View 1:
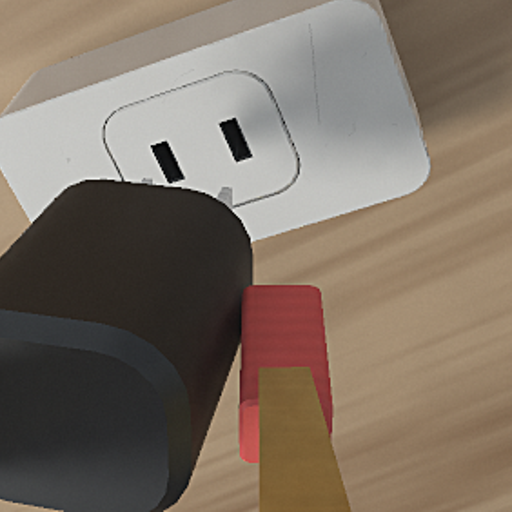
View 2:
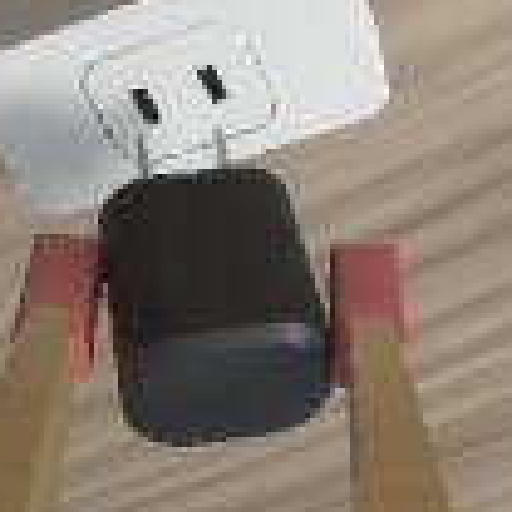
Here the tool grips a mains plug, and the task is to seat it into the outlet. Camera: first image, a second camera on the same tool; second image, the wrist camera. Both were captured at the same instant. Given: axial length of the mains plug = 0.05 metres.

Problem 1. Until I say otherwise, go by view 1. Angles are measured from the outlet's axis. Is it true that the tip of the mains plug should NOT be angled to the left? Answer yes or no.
no
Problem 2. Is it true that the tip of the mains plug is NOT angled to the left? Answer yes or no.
yes
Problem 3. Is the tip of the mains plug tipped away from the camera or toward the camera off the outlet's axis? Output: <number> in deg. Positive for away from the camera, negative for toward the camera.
+1
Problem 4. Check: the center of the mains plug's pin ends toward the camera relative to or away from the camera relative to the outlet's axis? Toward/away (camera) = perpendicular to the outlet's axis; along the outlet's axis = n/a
Away
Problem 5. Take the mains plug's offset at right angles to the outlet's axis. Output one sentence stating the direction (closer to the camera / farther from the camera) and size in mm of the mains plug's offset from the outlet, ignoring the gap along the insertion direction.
The mains plug is 0.9 mm farther from the camera.
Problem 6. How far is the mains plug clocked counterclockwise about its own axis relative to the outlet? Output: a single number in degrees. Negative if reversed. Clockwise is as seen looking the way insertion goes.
-22
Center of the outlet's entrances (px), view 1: (201, 151)
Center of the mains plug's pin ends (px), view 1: (188, 199)
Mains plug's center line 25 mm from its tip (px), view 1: (133, 290)
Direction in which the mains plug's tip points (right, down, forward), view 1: [0.19, -0.33, 0.93]
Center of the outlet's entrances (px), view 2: (179, 95)
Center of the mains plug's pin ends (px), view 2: (179, 145)
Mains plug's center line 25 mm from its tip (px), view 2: (201, 258)
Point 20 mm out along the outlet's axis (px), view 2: (176, 171)
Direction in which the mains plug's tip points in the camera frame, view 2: [-0.24, -0.56, 0.79]
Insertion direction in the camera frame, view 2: [-0.10, -0.52, 0.85]
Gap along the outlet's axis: 14.5 mm
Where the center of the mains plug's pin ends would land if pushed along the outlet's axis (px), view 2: (181, 91)
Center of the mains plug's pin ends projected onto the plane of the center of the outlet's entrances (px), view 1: (199, 155)
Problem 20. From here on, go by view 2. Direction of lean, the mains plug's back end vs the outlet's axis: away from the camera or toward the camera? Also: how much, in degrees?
3 degrees away
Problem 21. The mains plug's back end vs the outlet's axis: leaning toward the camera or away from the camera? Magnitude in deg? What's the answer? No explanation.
3 degrees away
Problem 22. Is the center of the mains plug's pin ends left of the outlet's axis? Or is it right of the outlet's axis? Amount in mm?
0.3 mm right
